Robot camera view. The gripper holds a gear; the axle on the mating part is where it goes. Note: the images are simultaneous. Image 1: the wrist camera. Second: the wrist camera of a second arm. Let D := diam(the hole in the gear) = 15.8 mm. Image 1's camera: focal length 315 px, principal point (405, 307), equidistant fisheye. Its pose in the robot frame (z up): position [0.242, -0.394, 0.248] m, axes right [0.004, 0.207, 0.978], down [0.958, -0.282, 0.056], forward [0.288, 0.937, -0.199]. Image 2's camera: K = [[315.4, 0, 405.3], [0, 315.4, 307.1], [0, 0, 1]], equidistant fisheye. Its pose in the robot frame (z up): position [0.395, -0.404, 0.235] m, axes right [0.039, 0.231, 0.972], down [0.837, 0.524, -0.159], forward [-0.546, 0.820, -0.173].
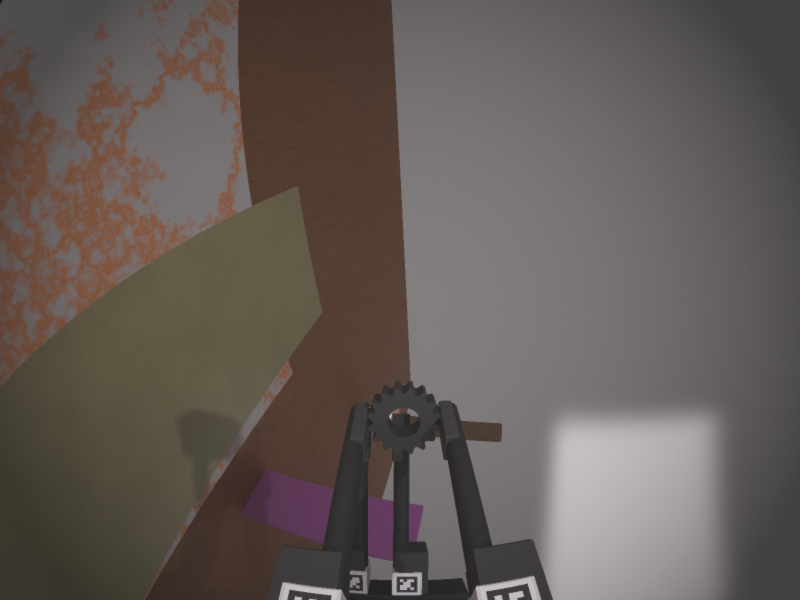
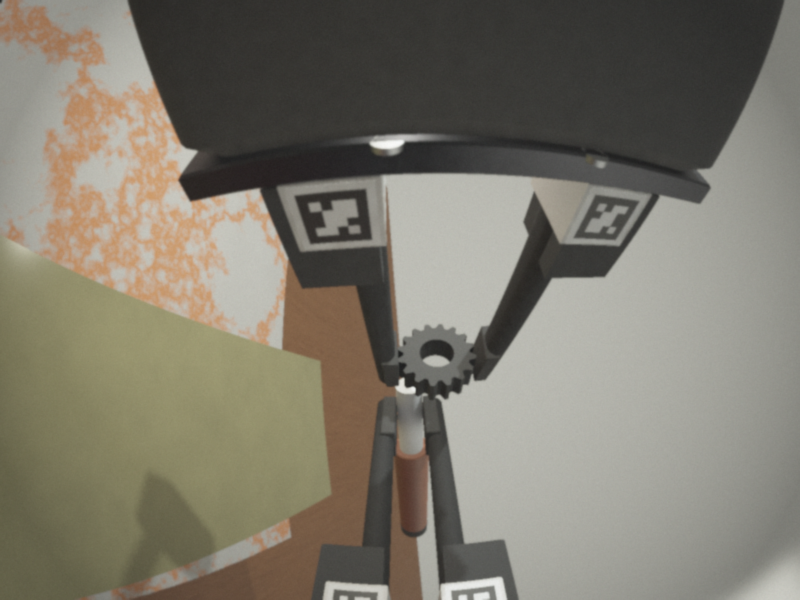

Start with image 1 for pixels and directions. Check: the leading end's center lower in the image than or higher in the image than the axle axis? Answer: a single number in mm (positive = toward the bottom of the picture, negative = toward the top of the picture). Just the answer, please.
0

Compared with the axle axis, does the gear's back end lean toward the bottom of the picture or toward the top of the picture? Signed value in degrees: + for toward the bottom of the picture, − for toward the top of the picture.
21
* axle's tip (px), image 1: (379, 413)
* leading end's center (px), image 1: (403, 412)
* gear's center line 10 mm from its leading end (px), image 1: (404, 420)
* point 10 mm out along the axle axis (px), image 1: (378, 413)
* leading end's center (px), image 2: (435, 368)
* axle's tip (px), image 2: (409, 385)
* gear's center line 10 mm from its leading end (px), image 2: (436, 356)
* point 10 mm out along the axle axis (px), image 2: (408, 368)
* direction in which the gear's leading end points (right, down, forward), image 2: [0.02, 0.72, 0.69]
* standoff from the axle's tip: 9 mm
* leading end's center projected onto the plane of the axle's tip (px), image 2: (435, 383)
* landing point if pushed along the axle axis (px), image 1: (403, 412)

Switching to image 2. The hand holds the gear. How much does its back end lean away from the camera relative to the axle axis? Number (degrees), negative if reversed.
-21

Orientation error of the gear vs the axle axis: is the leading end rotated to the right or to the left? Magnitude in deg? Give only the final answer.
left, 1°
